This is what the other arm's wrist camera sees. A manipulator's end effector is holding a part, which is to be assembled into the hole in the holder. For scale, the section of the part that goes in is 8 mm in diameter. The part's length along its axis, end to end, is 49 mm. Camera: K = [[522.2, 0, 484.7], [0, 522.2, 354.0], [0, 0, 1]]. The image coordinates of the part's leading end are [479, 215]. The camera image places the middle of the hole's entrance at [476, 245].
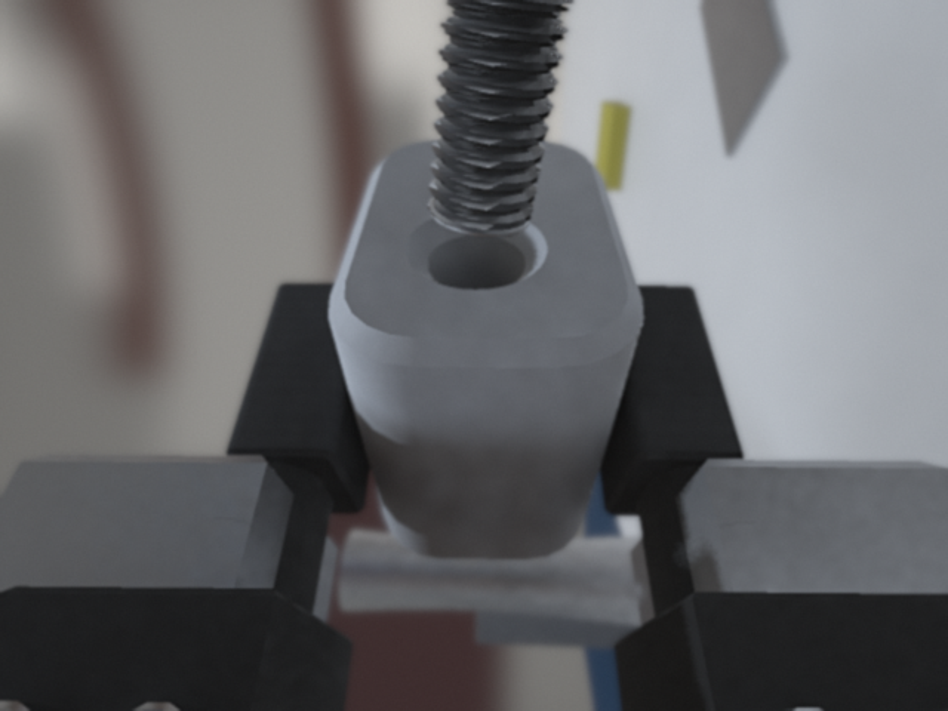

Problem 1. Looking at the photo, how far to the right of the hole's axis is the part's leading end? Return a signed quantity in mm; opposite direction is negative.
0.3
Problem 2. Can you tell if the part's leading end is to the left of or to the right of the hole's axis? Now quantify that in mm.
0.3 mm right
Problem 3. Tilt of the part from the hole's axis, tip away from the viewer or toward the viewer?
Toward
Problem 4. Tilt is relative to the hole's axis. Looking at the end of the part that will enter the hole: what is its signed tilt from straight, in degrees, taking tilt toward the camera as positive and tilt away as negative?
5°
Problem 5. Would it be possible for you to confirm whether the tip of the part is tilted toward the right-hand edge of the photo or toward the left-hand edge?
It is tilted toward the left-hand edge.
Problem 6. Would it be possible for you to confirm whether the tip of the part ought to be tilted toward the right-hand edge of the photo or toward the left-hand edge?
It ought to be tilted toward the right-hand edge.
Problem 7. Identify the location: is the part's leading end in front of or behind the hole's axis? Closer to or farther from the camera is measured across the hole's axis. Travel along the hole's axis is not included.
In front
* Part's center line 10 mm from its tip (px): [499, 69]
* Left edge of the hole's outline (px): [425, 246]
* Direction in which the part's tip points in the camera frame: [-0.13, 0.76, 0.64]
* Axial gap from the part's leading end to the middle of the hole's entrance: 3.8 mm
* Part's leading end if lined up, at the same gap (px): [476, 204]
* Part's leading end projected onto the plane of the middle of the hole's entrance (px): [479, 257]
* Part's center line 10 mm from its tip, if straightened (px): [479, 72]
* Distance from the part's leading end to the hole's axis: 1.7 mm
